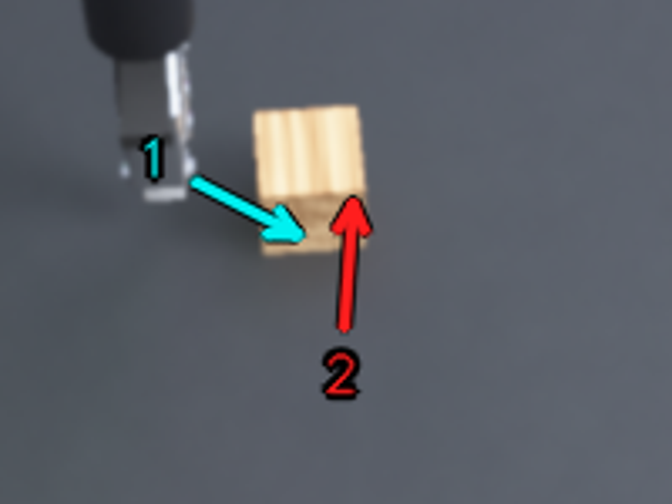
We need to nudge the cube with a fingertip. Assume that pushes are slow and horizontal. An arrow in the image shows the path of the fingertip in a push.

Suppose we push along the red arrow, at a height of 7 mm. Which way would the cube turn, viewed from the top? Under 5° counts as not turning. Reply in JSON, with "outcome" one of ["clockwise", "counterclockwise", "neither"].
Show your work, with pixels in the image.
The push goes from (344, 326) to (353, 203).
In the image, it goes mostly up.
The center of mass is at (309, 180). Projected to the push's height, it's at (310, 195).
The push's line passes right of the center of mass.
Pushing up, right of the center of mass, turns it counterclockwise.
Answer: {"outcome": "counterclockwise"}
